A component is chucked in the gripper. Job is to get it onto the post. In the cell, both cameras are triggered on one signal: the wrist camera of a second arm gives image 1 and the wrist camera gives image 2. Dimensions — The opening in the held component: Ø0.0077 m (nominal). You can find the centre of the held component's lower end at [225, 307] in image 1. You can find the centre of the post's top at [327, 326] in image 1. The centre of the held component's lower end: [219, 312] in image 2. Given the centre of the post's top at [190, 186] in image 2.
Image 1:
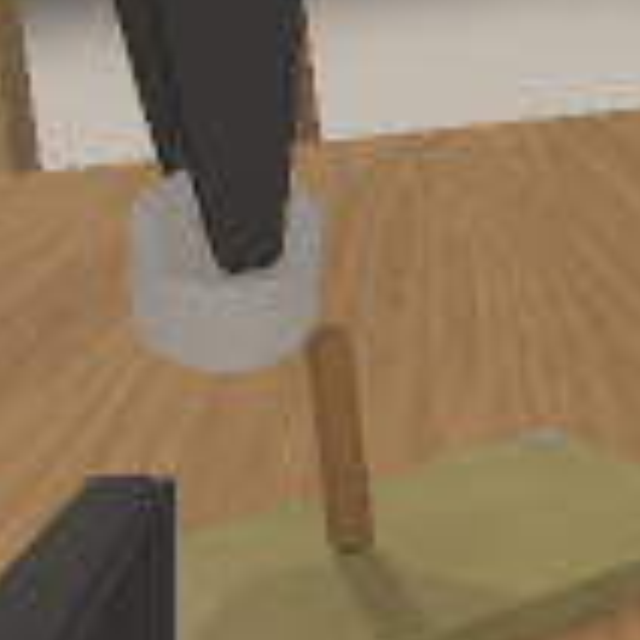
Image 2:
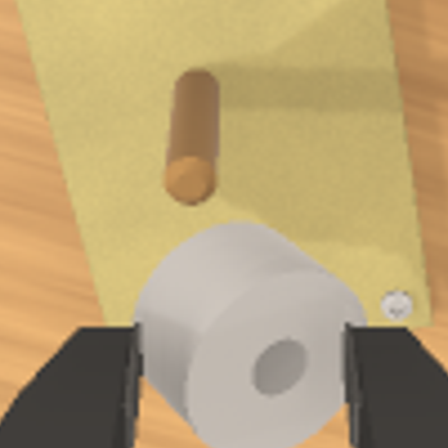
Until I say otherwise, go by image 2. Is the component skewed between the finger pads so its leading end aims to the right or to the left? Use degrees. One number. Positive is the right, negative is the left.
-29
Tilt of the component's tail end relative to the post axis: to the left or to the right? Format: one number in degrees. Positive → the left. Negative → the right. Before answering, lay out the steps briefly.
Leading end at [219, 312]
10 mm back along its center line: [259, 348]
If it were straight, that would be at [218, 355]
The difference has a component of 40.4 px to the right
At about 8.24 px/mm, that's 40.4 / 8.24 = 4.9 mm
Its tail end leans asin(4.9 / 10) = 29° that way, so its leading end points to the left
Final answer: -29
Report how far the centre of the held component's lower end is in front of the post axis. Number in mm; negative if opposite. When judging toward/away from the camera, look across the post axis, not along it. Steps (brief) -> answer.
Image 2: leading end at [219, 312], post at [190, 186]
Image 1: leading end at [225, 307], post at [327, 326]
Let g be the gap along the axis, d the offset away from image 2's camera, and s the offset to the right in image 2
s ≈ 4.5 mm
In image 2 it looks 15.7 mm out along the axis: 0.44 g + 0.9 d - 0.03 s = 15.7
In image 1 it looks 4.4 mm out along the axis: 0.97 g - 0.04 d - 0.25 s = 4.4
Solving: g = 6.3 mm, d = 14.5 mm
Final answer: -14.5
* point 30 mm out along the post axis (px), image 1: [303, 119]
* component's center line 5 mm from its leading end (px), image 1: [225, 279]
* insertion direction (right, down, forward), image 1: [0.11, 0.99, 0.10]
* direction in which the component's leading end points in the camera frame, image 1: [-0.06, 0.83, 0.55]
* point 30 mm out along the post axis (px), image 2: [181, 311]
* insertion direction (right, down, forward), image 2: [0.01, -0.56, 0.83]
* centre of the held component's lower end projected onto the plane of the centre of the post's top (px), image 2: [220, 287]
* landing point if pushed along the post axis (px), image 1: [230, 351]
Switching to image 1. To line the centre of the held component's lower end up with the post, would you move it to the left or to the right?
right
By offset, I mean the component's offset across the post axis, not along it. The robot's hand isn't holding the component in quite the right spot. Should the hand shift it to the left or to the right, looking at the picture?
It should shift it to the right.
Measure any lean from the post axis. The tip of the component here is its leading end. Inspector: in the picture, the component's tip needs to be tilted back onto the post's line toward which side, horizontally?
Right
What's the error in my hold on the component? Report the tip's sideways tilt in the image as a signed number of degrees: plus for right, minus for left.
-6°
